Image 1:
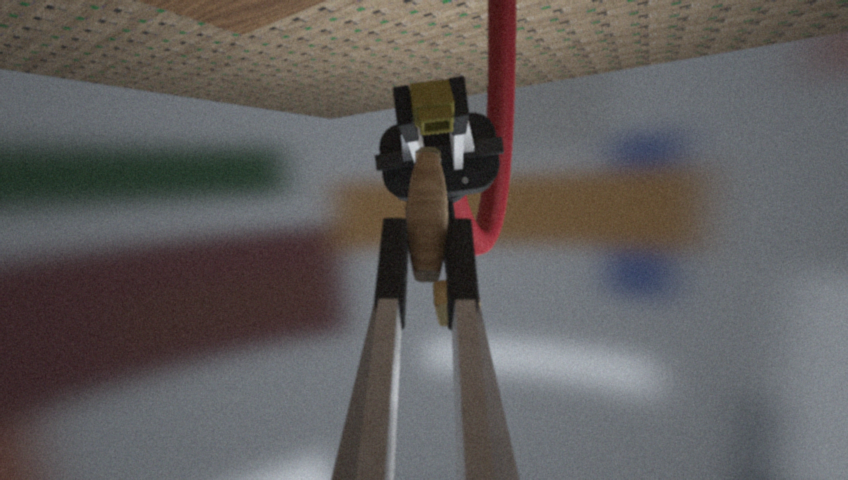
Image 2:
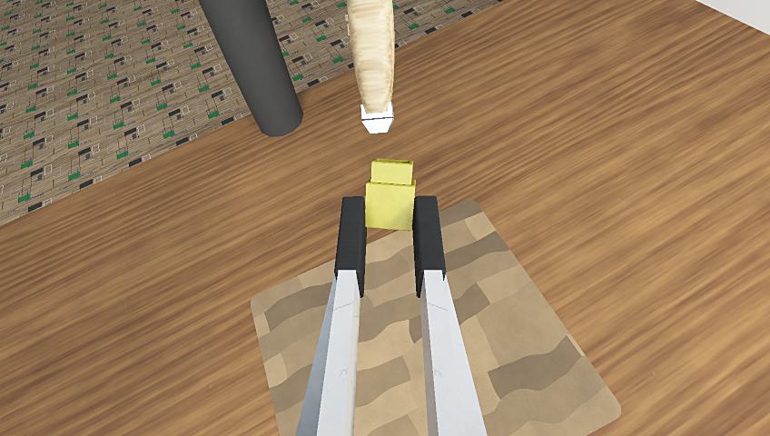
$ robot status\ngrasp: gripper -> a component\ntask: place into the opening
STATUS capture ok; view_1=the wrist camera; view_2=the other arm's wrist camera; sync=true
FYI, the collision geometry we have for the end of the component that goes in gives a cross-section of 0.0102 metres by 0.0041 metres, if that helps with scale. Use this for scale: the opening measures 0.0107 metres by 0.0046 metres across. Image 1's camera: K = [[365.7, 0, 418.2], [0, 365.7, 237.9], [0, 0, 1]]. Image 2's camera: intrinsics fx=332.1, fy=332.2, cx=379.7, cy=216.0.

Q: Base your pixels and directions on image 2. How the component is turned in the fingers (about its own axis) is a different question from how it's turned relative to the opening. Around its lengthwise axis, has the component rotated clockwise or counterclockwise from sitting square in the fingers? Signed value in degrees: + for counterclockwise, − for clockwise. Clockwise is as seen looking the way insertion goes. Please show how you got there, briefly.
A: Across its tip, its midline runs from [370, 133] to [387, 132]
Square in the fingers, that would run from [370, 133] to [387, 132]
So it's rolled about 0°
Final answer: 0
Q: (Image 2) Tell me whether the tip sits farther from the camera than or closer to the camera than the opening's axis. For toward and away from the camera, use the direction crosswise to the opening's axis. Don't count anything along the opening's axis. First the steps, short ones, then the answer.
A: Image 2: tip at [378, 132], opening at [393, 160]
Image 1: tip at [427, 149], opening at [436, 126]
Let g be the gap along the axis, d the offset away from image 2's camera, and s the offset to the right in image 2
s ≈ -5.4 mm
In image 2 it looks 9.0 mm out along the axis: 0.99 g + 0.17 d = 9.0
In image 1 it looks 7.9 mm out along the axis: 0.66 g - 0.75 d + 0.05 s = 7.9
Solving: g = 9.5 mm, d = -2.5 mm
Final answer: Closer
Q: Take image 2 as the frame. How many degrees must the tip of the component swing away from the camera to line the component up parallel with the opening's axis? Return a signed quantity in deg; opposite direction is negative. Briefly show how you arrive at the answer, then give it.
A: Tip at [378, 132]
30 mm back along its center line: [372, 36]
If it were straight, that would be at [383, 32]
The difference has a component of 2.4 px farther from the camera
At about 0.6 px/mm, that's 2.4 / 0.6 = 4.0 mm
Its rear end leans asin(4.0 / 30) = 8° that way, so its tip points closer to the camera
Final answer: 8
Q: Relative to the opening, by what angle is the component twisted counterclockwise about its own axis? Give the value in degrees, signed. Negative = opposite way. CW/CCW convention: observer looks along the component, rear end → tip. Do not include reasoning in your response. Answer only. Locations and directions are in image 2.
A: -2
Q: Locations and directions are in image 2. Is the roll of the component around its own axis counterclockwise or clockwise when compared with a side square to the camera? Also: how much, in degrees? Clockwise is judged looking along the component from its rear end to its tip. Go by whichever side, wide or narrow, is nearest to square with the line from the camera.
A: 9 degrees clockwise
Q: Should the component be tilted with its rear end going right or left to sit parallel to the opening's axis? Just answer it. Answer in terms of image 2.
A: Right
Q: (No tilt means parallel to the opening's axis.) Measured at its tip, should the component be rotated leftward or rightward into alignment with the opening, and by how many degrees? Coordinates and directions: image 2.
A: Leftward, 7°
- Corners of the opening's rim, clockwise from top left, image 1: [424, 123], [449, 120], [449, 129], [424, 132]
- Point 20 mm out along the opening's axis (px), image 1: [444, 161]
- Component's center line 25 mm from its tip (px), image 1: [427, 191]
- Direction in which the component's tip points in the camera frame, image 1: [0.02, -0.77, 0.63]
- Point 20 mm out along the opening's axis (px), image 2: [396, 100]
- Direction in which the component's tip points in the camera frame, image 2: [0.07, 0.98, 0.20]
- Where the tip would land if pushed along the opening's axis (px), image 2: [377, 161]
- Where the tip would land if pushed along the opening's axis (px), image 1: [424, 133]
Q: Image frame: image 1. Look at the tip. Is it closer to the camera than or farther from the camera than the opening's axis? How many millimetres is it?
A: 2.2 mm farther
